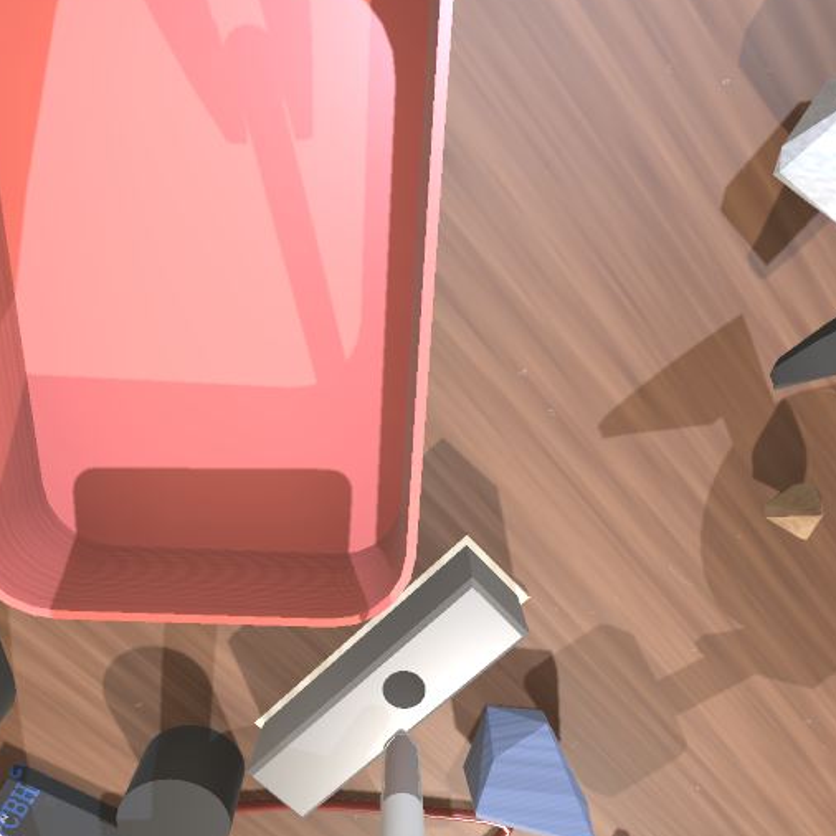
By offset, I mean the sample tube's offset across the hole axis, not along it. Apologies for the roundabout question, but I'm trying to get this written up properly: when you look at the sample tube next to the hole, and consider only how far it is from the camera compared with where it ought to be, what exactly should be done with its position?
Move it farther from the camera
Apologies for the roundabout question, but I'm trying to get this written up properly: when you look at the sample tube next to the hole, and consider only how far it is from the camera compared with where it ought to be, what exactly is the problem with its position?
It's too close to the camera
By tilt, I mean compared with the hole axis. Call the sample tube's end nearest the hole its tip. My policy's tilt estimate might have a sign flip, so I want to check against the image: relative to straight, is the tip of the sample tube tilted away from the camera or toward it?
The tip is tilted away from the camera.
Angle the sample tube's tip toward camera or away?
toward
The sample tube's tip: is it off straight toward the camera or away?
Away, by 2°.
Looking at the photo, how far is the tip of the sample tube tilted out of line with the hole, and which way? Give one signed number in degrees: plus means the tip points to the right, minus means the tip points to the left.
-2°
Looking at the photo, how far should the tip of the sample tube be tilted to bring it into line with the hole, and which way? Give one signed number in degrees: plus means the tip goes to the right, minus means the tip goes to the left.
2°
